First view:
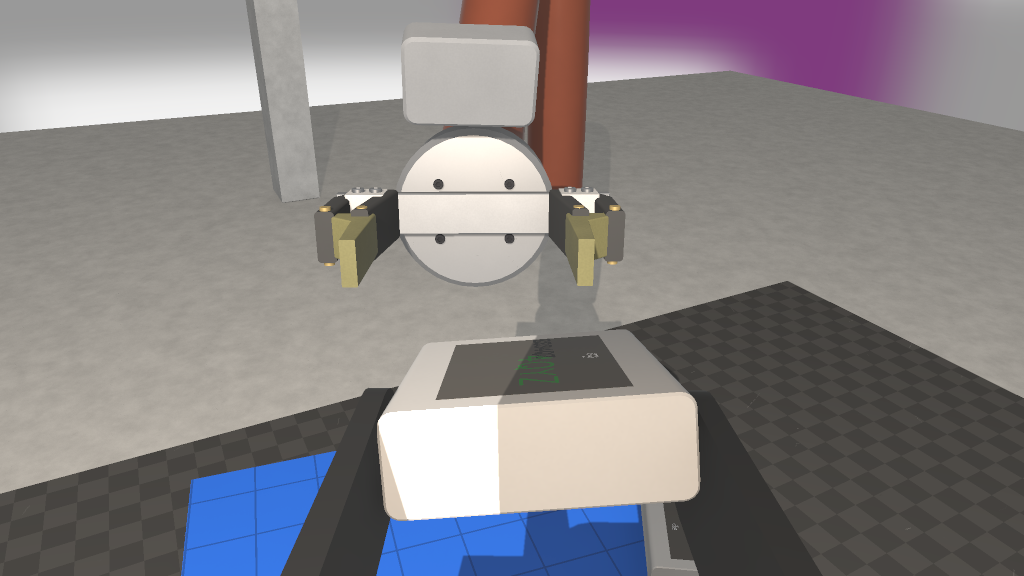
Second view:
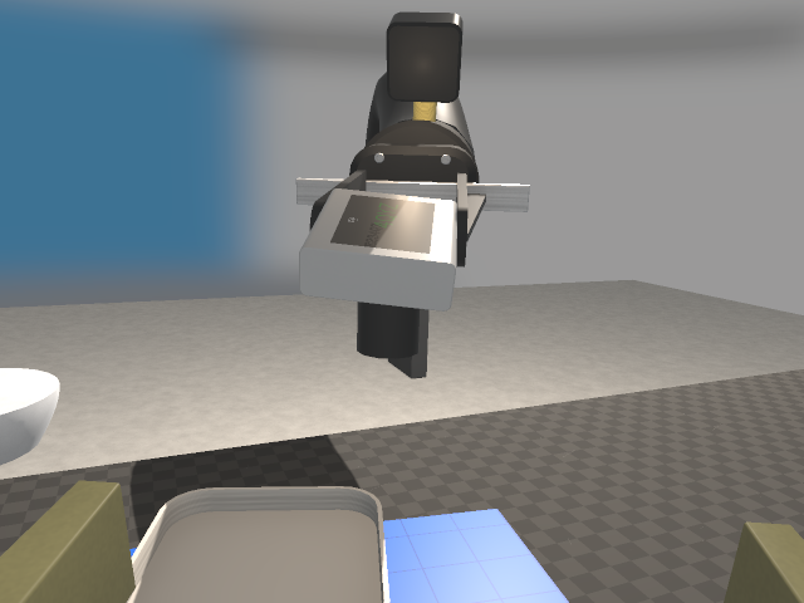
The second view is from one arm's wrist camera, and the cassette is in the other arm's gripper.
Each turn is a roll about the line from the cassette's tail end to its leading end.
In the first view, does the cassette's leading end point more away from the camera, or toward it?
Away
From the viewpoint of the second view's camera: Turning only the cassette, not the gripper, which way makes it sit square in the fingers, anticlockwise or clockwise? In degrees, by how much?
Anticlockwise, 5°
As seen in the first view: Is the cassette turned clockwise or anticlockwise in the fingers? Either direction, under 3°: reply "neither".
Anticlockwise
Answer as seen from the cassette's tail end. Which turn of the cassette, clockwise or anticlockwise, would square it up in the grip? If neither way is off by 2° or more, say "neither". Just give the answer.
Clockwise
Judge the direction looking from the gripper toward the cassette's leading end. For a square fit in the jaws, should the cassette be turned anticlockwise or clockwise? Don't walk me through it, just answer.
Clockwise
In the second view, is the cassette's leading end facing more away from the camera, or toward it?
Toward
